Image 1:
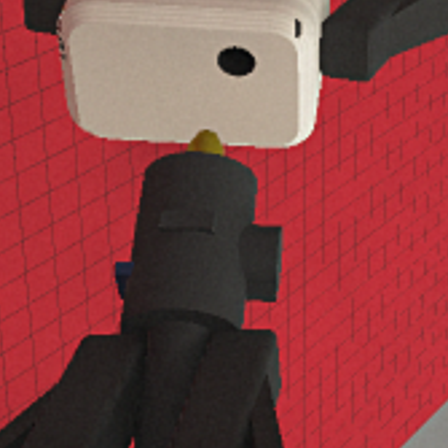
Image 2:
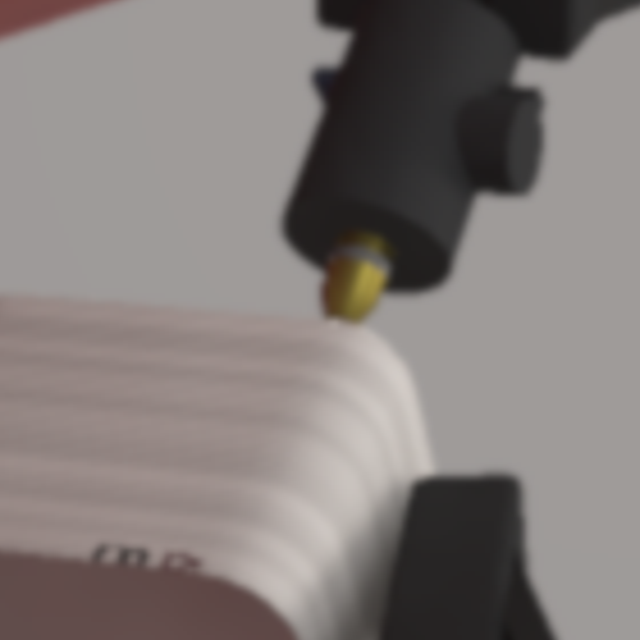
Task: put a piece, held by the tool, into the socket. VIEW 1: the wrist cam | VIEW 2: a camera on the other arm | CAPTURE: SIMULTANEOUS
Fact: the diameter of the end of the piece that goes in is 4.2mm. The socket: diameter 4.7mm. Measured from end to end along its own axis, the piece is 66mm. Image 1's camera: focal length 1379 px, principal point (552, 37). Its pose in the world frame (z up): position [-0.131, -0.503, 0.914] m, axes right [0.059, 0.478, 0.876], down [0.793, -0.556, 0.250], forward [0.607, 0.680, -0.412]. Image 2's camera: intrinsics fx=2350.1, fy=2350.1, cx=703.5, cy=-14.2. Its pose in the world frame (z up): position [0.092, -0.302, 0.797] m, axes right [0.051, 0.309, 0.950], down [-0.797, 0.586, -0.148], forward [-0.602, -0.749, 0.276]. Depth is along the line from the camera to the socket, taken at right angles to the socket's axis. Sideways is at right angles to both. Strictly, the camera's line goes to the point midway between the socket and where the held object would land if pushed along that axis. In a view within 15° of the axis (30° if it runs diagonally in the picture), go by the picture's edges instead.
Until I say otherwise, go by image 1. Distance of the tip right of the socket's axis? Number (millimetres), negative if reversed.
-1.3

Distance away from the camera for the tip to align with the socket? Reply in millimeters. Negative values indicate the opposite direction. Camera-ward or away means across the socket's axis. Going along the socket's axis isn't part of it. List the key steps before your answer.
Image 1: tip at (207, 135), socket at (236, 61)
Image 2: tip at (339, 322), socket at (317, 464)
Let g be the gap along the axis, d the offset away from image 1's camera, and s the offset to the right in image 1
s ≈ -1.3 mm
In image 1 it looks 9.1 mm out along the axis: 0.64 g + 0.77 d = 9.1
In image 2 it looks -2.8 mm across the axis (right is positive): -0.66 d + 0.76 s = -2.8
Solving: g = 10.9 mm, d = 2.7 mm
So: -2.7

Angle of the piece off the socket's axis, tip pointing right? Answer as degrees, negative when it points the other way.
-5

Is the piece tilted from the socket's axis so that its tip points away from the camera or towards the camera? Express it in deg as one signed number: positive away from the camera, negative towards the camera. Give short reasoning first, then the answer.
If it were straight, the piece would be seen about 43° from end-on
It's seen about 58° from end-on
Its back end leans 58 - 43 = 15° away from the camera, so its tip points towards the camera
So: -15
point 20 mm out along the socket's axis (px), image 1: (210, 174)
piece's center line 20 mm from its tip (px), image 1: (186, 291)
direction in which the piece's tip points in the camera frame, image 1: [-0.04, -0.80, 0.60]
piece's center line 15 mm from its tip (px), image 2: (401, 146)
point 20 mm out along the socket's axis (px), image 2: (412, 262)
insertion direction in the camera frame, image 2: [-0.22, 0.58, -0.79]
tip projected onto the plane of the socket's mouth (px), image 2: (283, 436)
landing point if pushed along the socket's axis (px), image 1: (221, 76)

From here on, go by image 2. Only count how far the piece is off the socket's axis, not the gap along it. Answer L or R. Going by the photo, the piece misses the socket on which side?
L
